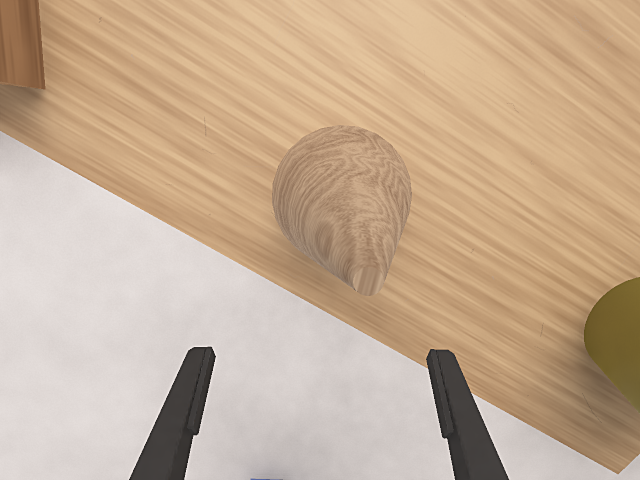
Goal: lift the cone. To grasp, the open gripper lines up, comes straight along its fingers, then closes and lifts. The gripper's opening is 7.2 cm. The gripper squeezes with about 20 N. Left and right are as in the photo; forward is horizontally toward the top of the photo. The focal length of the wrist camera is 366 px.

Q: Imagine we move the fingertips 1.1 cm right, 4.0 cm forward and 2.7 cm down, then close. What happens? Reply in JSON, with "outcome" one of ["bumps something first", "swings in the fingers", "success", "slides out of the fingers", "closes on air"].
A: {"outcome": "success"}

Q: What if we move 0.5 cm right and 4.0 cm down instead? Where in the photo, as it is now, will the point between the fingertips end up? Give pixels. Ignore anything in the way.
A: (331, 301)

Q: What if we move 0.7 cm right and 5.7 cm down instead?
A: (335, 286)

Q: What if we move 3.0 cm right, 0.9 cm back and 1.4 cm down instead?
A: (400, 352)

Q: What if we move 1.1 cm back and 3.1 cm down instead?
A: (321, 334)
